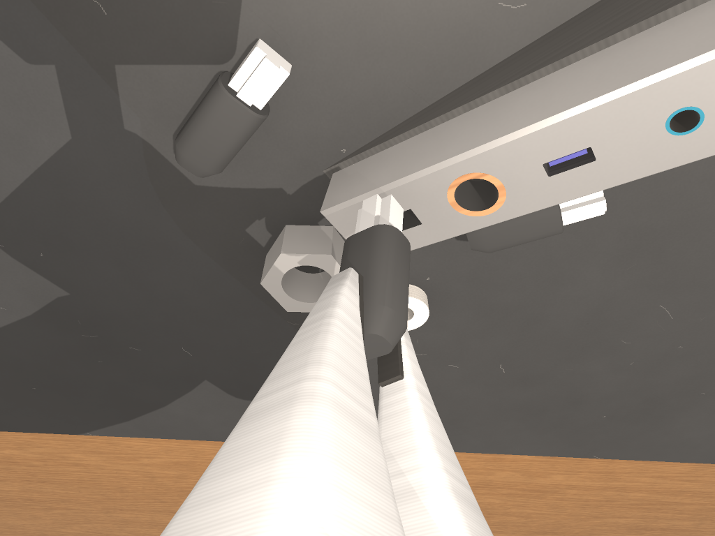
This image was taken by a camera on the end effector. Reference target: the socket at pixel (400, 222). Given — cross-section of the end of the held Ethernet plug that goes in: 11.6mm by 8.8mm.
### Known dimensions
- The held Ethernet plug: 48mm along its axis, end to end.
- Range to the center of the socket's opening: 16.1 cm
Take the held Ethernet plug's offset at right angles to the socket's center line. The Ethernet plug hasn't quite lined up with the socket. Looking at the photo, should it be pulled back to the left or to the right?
It should be pulled back to the right.
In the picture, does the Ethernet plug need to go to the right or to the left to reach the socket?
It needs to go to the right.
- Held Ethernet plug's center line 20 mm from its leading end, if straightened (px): (369, 259)
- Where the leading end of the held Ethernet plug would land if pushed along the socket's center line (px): (384, 192)
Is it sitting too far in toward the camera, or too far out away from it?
Too far in toward the camera
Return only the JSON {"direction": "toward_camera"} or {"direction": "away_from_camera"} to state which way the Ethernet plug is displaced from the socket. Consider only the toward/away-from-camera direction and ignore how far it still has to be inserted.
{"direction": "toward_camera"}
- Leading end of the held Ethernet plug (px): (380, 209)
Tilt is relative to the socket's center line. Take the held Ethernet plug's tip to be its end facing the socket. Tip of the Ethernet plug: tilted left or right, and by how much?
Left by 4.8°
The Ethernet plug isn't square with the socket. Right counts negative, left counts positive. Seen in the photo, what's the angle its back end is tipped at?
-4.8°
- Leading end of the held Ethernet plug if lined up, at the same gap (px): (396, 239)
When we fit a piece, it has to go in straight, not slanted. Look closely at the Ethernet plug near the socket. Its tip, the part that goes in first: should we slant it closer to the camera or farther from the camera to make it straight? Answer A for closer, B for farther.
A
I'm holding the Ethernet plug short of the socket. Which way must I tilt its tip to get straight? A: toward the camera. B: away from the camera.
A
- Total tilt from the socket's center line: 5.4°
